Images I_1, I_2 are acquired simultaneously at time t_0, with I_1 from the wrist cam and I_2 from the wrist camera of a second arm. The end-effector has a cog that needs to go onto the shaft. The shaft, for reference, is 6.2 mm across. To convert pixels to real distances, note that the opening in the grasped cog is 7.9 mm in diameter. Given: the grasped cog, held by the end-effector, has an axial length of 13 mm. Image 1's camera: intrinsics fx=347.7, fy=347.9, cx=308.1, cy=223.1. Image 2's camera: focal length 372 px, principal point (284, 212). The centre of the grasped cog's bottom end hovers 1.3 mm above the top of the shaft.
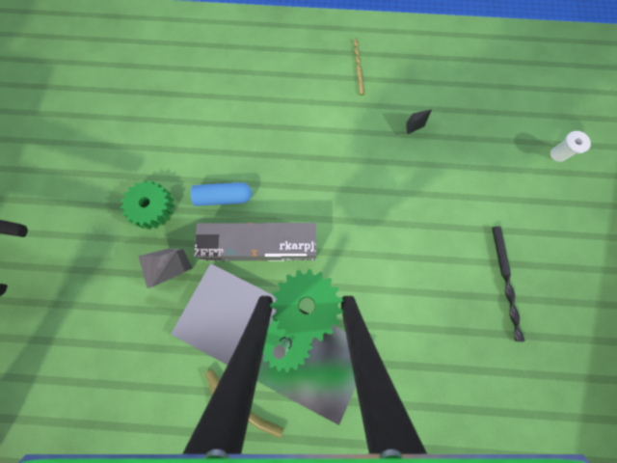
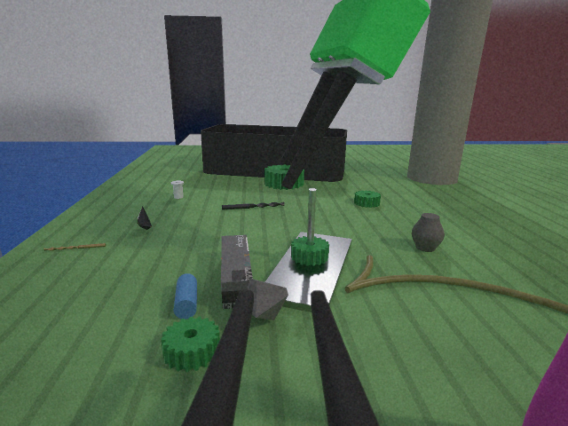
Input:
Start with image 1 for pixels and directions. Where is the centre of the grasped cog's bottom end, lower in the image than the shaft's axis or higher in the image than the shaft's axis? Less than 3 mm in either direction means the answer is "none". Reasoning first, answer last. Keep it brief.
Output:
Leading end at (306, 305), shaft at (279, 352)
Gap along the axis ≈ 1.3 mm
Pushed straight on, it lands at (306, 306)
Its miss has a component of 46.2 px toward the top of the picture
Scale that way ≈ 2.15 px/mm
Offset = 46.2 / 2.15 = 21.5 mm
Final answer: higher

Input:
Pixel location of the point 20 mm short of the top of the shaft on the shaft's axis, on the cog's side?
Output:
(275, 357)

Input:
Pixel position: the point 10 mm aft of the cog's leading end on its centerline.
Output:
(306, 305)

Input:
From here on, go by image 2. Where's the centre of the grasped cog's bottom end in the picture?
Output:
(284, 184)

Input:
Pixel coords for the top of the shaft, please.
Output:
(312, 189)

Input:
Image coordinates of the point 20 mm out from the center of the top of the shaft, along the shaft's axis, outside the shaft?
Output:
(313, 165)

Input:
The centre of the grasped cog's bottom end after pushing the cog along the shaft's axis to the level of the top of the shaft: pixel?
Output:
(284, 185)

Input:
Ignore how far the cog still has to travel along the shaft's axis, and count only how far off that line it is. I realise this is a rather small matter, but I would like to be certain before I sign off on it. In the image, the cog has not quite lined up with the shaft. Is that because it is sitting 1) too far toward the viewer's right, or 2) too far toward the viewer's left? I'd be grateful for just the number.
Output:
2

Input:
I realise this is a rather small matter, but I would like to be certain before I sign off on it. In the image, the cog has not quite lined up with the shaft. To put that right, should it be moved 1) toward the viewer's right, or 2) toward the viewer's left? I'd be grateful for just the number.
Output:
1
